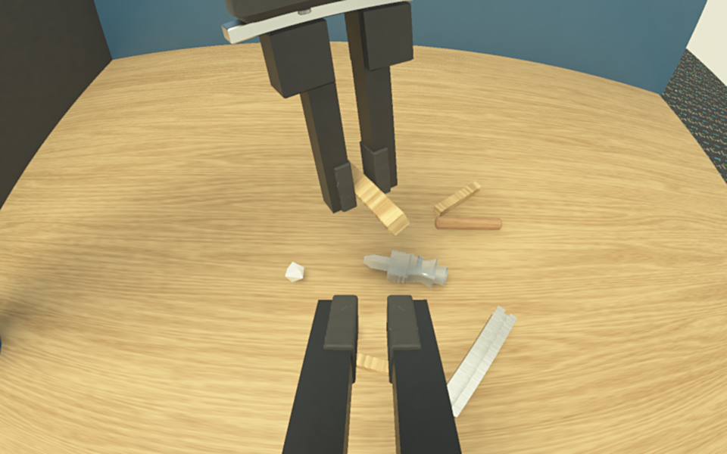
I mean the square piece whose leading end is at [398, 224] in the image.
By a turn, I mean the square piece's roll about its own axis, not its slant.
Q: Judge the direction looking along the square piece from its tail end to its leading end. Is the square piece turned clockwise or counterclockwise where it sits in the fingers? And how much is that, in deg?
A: clockwise, 22°

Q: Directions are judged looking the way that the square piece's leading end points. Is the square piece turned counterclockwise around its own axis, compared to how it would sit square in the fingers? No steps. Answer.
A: no

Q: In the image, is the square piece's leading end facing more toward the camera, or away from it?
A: toward

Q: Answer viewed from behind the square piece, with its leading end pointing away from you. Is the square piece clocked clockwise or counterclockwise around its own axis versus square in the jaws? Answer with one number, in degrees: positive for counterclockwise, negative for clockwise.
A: -22
